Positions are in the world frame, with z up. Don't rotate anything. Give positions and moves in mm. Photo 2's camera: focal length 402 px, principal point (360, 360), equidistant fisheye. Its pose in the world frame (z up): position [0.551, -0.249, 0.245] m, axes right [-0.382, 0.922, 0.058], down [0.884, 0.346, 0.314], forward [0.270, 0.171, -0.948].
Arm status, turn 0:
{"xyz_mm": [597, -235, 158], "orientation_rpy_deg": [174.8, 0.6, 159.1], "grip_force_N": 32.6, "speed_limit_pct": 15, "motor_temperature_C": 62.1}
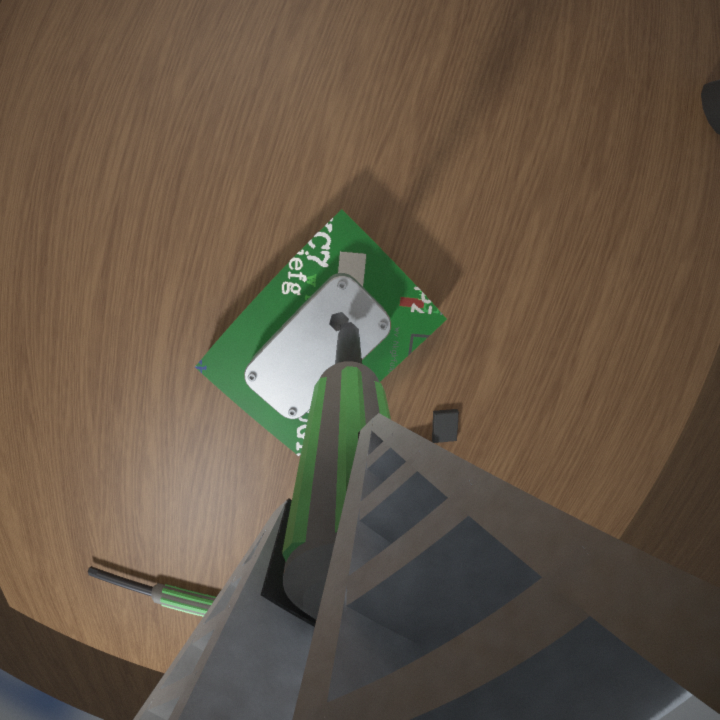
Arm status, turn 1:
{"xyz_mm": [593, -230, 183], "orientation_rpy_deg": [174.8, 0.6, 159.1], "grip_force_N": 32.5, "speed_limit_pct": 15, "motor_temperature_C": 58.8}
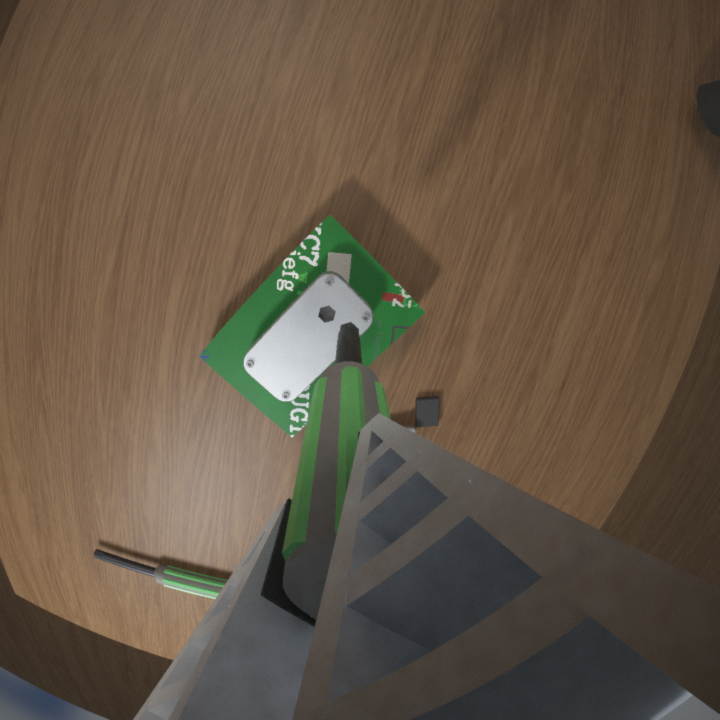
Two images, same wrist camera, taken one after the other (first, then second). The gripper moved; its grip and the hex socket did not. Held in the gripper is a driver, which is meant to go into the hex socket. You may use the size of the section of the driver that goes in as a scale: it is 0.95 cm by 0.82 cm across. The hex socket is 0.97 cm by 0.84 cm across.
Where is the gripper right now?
[593, -230, 183]

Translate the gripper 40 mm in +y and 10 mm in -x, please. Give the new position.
[583, -190, 183]
